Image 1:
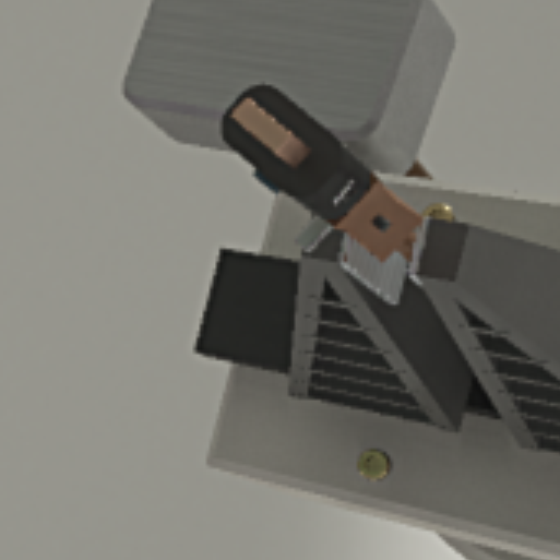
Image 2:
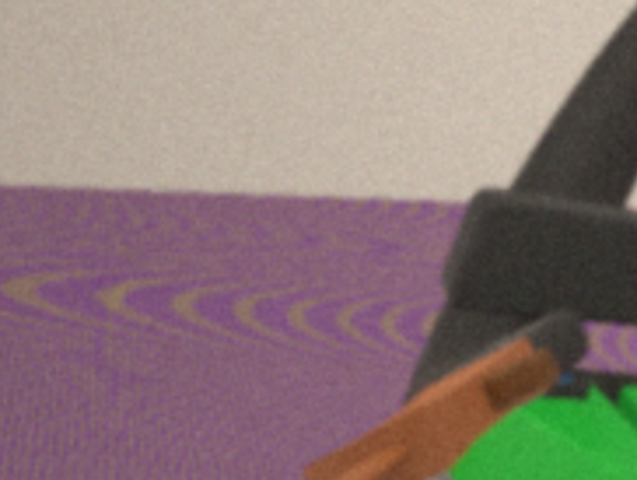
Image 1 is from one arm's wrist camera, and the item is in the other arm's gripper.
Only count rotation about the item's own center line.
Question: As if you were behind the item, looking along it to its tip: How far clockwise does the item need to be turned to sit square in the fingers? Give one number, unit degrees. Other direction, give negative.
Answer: 30

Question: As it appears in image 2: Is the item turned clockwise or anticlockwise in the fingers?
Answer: anticlockwise

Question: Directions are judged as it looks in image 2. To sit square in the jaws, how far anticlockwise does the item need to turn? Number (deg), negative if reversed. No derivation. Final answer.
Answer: -30

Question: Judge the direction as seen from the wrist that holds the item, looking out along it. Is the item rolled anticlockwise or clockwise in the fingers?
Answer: anticlockwise
